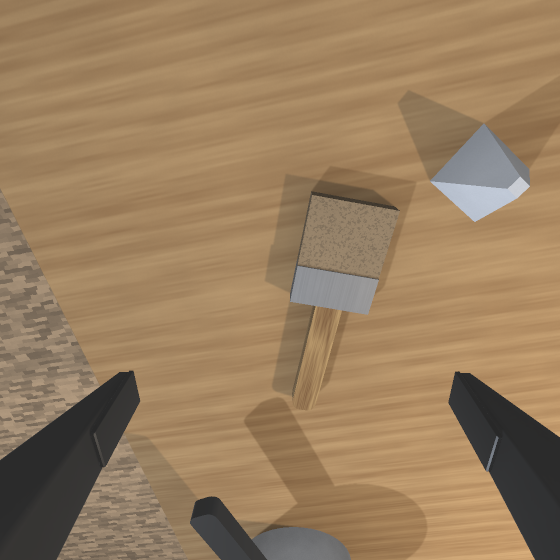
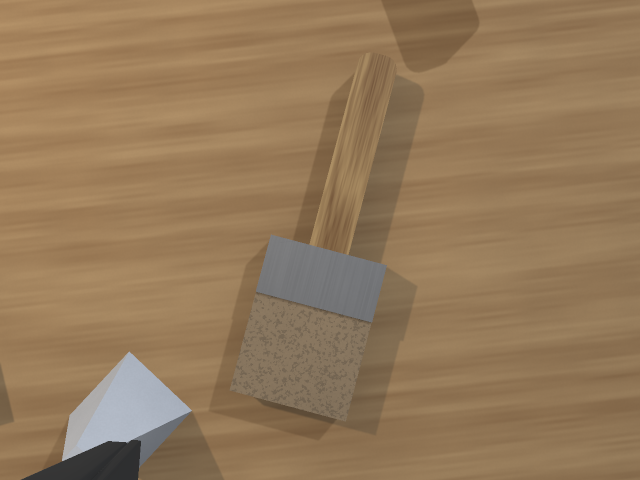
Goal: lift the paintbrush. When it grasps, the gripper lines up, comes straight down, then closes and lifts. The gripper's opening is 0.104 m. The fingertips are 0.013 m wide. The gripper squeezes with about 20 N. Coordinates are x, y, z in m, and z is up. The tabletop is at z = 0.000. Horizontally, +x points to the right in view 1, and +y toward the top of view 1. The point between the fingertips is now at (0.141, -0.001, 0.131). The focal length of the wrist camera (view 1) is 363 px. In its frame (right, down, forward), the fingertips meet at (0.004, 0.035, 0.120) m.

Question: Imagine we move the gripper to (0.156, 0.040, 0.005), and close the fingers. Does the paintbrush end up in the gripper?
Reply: No
